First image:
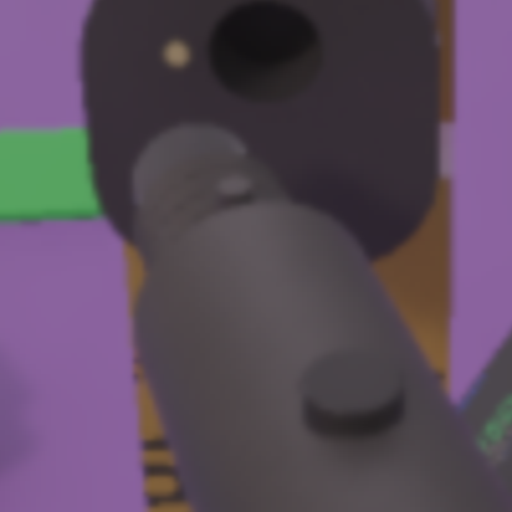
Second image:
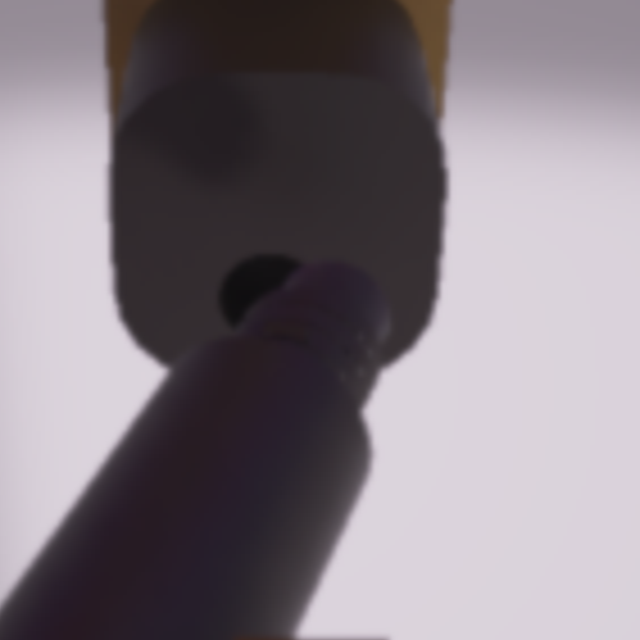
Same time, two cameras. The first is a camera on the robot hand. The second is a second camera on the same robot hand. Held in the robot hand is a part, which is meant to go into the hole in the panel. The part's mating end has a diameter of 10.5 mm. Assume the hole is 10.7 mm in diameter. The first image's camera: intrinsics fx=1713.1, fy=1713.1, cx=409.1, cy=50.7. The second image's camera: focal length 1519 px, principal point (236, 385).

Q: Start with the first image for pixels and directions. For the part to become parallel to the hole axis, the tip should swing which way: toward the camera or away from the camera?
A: toward

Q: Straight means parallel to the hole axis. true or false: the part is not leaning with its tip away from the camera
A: false

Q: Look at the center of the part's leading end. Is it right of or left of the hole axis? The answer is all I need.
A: left

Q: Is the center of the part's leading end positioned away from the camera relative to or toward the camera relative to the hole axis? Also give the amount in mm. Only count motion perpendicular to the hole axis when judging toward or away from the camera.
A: away, 7.2 mm

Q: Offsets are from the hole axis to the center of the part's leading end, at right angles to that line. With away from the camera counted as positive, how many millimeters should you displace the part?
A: -7.2 mm

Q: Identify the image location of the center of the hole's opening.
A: (265, 52)

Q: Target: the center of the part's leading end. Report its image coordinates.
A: (190, 175)

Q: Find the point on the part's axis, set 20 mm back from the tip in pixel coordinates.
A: (247, 296)

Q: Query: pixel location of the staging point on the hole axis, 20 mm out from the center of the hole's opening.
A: (251, 158)

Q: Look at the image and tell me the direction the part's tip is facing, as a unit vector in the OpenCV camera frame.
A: [-0.33, -0.41, 0.85]

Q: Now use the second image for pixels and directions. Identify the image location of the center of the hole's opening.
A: (270, 299)

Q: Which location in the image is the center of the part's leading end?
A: (337, 307)

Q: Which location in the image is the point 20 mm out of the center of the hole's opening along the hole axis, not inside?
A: (270, 408)

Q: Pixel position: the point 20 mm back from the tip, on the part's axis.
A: (269, 422)

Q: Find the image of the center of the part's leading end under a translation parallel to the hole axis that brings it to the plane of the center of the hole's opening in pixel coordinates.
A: (332, 246)

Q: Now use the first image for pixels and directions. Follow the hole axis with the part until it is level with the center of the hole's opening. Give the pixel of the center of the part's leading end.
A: (202, 111)

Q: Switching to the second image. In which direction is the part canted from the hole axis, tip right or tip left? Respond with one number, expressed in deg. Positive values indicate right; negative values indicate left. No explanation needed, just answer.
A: 18

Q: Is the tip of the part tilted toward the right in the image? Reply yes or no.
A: yes
